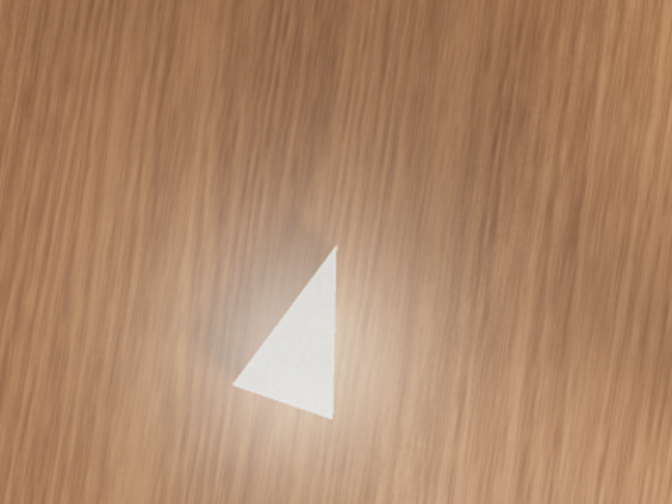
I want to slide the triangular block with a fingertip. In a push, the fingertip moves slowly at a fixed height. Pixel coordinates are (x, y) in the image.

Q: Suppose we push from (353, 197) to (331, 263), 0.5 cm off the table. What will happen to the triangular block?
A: It slides along with almost no turn.
